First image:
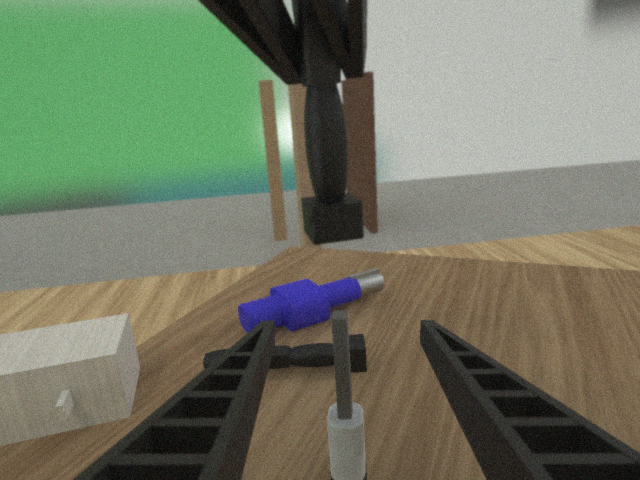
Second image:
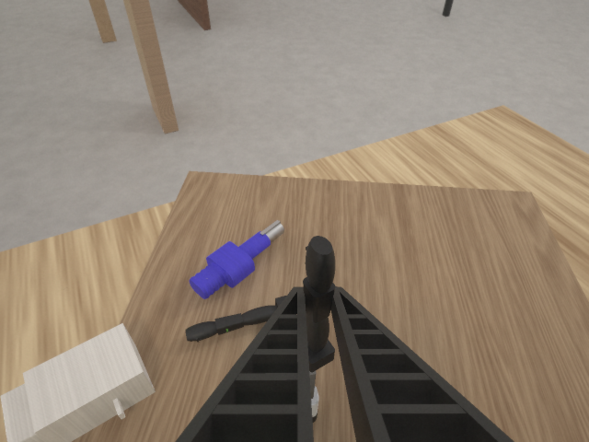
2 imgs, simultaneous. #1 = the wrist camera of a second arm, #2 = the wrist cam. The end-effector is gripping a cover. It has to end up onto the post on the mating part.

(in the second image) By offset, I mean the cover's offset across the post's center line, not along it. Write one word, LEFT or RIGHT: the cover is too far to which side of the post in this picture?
RIGHT
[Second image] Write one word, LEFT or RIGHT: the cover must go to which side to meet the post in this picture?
LEFT
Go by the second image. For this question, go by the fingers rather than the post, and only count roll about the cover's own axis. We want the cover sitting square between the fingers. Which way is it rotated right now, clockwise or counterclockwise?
Right now it's rotated counterclockwise, by 30°.
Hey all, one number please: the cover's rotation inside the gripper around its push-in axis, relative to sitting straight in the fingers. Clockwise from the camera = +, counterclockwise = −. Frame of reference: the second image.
-30°
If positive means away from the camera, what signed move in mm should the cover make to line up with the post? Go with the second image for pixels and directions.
+3 mm
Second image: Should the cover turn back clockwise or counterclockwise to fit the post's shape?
clockwise
